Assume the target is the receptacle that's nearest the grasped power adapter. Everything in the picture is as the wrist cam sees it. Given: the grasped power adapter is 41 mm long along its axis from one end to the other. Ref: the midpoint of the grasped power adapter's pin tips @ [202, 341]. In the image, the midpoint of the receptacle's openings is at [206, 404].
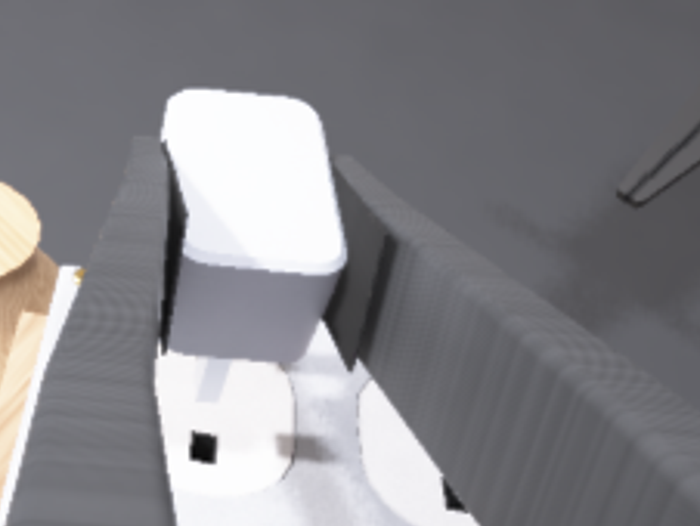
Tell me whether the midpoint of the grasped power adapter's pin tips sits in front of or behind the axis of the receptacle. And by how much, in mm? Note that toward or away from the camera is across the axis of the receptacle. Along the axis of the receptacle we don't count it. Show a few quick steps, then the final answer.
Lower end at [202, 341], receptacle at [206, 404]
Gap along the axis ≈ 14.9 mm
Pushed straight in, it lands at [187, 396]
Its miss has a component of 2.1 px away from the viewer
Scale that way ≈ 3.72 px/mm
Offset = 2.1 / 3.72 = 0.6 mm
Final answer: 0.6 mm behind

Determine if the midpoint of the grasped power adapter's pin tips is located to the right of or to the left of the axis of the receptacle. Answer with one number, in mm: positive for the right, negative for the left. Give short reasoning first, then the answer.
Lower end at [202, 341], receptacle at [206, 404]
Gap along the axis ≈ 14.9 mm
Pushed straight in, it lands at [187, 396]
Its miss has a component of 20.6 px to the left
Scale that way ≈ 5.25 px/mm
Offset = 20.6 / 5.25 = 3.9 mm
Final answer: -3.9

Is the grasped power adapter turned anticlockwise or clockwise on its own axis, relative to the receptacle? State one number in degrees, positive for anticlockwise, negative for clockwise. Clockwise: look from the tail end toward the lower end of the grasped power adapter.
+7

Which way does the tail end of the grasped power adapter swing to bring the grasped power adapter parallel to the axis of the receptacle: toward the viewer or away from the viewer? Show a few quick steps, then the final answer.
If it were straight, the grasped power adapter would be seen about 48° from end-on
It's seen about 42° from end-on
Its tail end leans 48 - 42 = 6° toward the viewer, so its lower end points away from the viewer
Final answer: away

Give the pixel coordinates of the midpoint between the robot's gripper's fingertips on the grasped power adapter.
[233, 206]

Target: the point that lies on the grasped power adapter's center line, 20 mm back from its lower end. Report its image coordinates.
[224, 266]

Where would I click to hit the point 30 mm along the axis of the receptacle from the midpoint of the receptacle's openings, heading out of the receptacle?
[240, 287]
